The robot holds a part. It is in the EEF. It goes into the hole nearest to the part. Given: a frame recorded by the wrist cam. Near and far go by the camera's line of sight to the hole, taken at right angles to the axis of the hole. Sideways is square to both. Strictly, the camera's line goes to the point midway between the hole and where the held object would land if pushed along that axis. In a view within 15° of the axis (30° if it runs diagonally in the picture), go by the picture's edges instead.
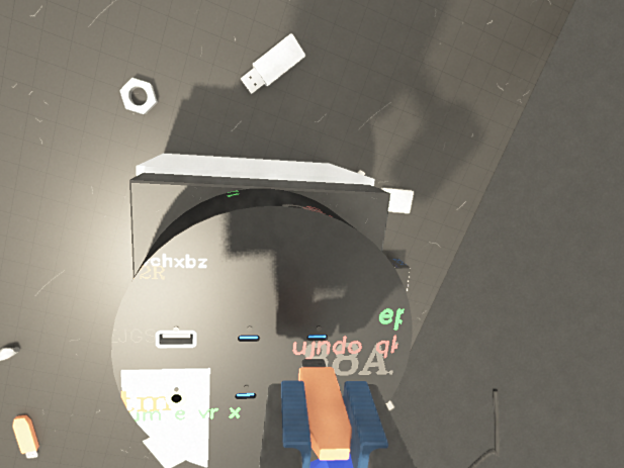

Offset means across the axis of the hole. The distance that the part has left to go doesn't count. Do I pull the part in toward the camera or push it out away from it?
Pull it in toward the camera, 1.9 mm.
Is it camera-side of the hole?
No.
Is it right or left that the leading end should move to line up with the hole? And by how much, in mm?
4.9 mm right
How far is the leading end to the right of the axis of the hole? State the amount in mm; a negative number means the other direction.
-4.9
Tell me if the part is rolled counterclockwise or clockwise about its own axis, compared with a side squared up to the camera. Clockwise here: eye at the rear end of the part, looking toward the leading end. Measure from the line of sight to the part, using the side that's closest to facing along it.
clockwise
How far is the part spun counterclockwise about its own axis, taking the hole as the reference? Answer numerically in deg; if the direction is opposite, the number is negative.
2.8
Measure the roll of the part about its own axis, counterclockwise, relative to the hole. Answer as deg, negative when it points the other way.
2.8
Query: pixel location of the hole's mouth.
(317, 337)
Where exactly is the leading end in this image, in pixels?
(313, 361)
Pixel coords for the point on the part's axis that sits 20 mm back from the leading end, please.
(322, 399)
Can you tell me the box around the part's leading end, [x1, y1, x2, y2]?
[301, 358, 324, 364]
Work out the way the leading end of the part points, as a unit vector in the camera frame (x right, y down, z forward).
[-0.05, -0.32, 0.95]
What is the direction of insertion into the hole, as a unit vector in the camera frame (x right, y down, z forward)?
[-0.14, -0.29, 0.95]
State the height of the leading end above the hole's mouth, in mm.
9.8
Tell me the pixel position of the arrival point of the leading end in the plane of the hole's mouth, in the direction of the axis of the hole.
(307, 346)
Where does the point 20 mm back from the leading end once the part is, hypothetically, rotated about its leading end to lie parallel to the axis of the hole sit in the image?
(327, 398)
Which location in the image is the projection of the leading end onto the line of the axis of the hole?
(323, 351)
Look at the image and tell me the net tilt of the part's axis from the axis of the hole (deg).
5.3
